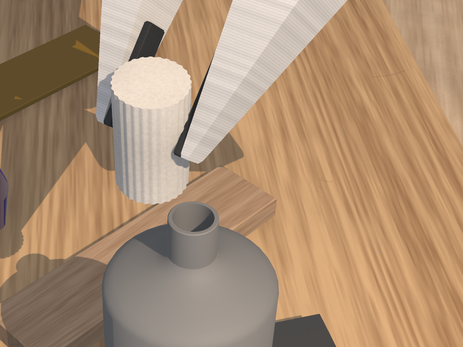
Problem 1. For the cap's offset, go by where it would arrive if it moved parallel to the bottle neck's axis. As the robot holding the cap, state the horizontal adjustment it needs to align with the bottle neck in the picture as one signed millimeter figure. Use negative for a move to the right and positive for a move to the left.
-10 mm

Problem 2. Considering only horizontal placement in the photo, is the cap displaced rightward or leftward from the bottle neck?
It's displaced leftward.

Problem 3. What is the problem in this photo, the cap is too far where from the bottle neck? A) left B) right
A

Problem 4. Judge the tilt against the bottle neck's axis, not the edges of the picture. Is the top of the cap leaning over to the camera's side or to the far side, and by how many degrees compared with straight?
To the camera's side, 7 degrees.

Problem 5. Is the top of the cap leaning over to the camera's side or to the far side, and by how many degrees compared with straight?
To the camera's side, 7 degrees.

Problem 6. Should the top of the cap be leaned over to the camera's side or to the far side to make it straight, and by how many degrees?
To the far side, 7 degrees.

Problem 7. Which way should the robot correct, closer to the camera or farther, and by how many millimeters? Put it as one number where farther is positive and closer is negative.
-6 mm

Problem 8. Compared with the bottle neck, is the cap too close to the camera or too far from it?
Too far
